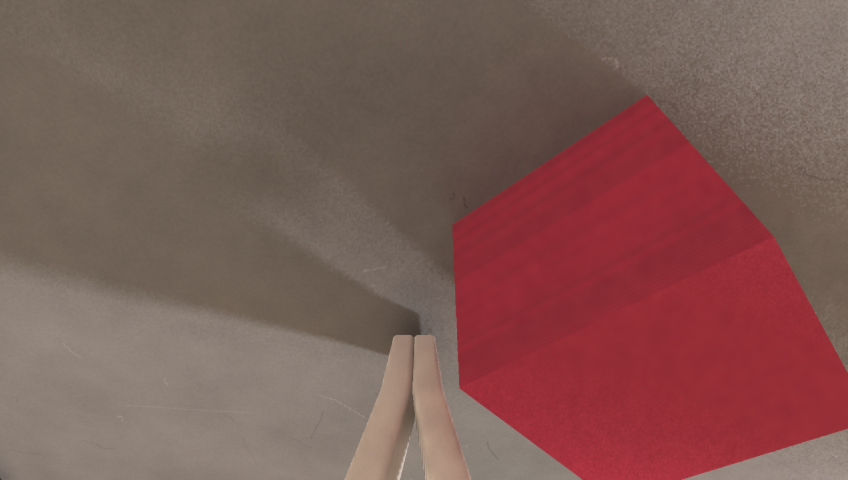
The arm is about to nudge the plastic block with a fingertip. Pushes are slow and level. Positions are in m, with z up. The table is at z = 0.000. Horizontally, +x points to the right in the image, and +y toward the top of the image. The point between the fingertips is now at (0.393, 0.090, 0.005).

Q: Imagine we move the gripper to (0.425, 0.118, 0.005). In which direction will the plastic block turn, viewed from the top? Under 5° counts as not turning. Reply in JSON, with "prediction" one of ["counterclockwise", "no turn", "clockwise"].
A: {"prediction": "no turn"}

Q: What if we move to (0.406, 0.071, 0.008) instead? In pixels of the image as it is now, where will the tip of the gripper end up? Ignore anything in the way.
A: (459, 402)

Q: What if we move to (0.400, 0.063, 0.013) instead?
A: (438, 433)
